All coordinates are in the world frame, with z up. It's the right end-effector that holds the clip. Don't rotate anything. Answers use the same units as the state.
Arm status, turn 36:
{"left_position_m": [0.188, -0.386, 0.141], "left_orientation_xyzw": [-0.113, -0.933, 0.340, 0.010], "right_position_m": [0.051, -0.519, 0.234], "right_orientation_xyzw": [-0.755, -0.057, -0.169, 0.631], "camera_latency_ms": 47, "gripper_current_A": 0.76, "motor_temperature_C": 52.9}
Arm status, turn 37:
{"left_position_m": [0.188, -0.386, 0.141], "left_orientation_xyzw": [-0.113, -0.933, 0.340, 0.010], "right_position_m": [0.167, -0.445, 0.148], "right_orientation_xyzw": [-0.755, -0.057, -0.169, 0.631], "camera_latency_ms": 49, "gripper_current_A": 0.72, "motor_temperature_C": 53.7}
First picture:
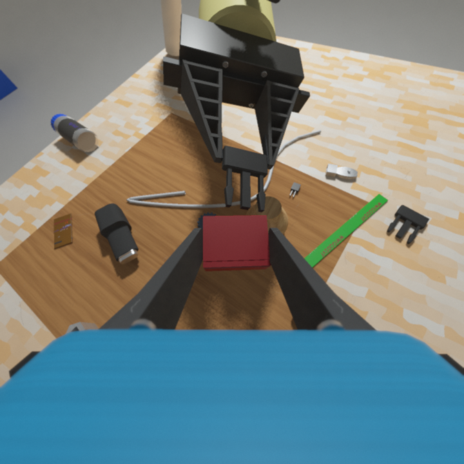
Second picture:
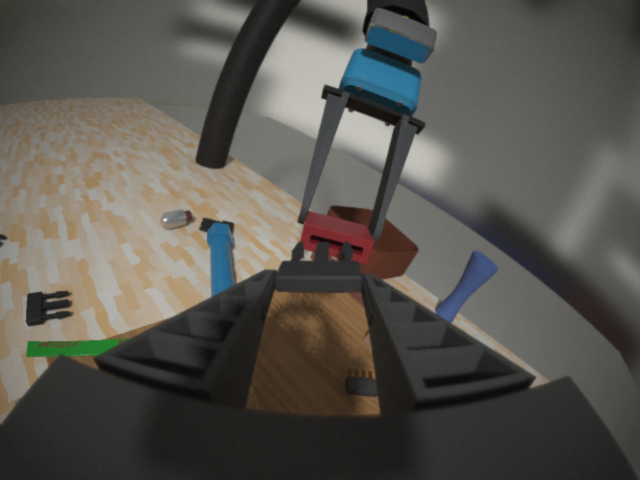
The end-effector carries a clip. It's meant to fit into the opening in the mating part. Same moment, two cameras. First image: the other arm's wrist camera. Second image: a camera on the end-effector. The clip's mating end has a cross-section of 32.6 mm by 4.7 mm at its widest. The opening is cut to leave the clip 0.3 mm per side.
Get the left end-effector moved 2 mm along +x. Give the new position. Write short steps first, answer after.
Now at [0.188, -0.386, 0.141]
Move by [0.002, 0.000, 0.000]
x: 0.188 + 0.002 = 0.190
y: -0.386 + 0.000 = -0.386
z: 0.141 + 0.000 = 0.141
So: [0.190, -0.386, 0.141]
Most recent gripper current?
0.72 A
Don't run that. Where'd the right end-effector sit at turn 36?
[0.051, -0.519, 0.234]
